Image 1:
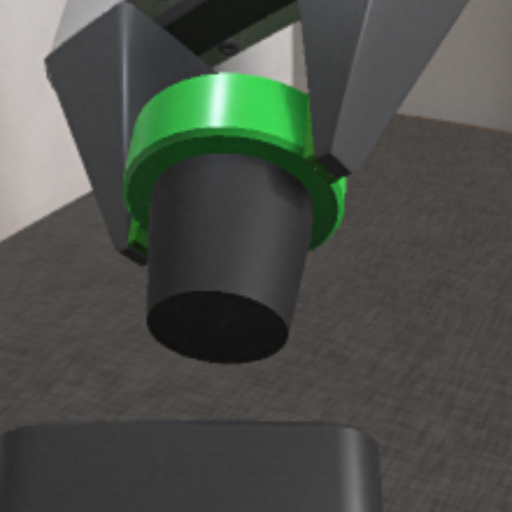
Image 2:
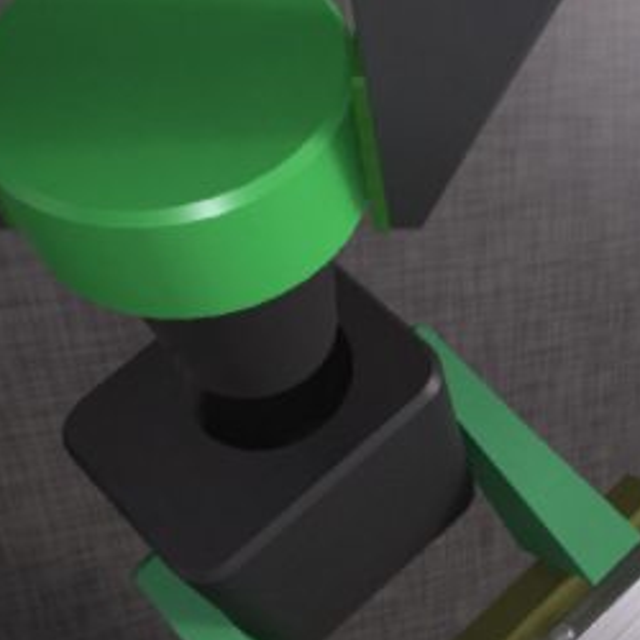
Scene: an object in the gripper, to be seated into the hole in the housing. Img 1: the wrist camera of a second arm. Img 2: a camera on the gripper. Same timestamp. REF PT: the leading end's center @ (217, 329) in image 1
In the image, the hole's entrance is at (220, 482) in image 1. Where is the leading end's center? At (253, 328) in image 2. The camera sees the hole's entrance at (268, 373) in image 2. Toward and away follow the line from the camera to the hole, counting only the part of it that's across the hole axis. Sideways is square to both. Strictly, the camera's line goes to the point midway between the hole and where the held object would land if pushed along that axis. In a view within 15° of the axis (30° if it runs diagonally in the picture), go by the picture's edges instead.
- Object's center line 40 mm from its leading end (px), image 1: (239, 145)
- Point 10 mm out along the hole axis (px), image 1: (220, 425)
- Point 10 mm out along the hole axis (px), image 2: (247, 337)
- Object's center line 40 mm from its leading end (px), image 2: (157, 66)
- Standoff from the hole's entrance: 22.4 mm
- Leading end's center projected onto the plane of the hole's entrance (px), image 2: (302, 411)
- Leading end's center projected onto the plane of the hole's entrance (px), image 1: (218, 456)
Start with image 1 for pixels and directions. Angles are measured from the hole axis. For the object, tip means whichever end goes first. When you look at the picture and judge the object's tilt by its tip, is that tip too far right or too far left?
The tip is too far left.
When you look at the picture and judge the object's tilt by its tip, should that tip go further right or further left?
The tip should go further right.
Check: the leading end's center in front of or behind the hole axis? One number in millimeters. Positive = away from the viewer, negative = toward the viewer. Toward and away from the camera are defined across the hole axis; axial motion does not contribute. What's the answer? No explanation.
-9.6
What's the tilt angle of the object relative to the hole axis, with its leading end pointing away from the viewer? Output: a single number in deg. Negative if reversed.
2
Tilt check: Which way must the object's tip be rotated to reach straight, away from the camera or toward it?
The tip must be rotated 2° toward the camera.
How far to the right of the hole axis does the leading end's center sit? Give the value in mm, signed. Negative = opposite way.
-0.4
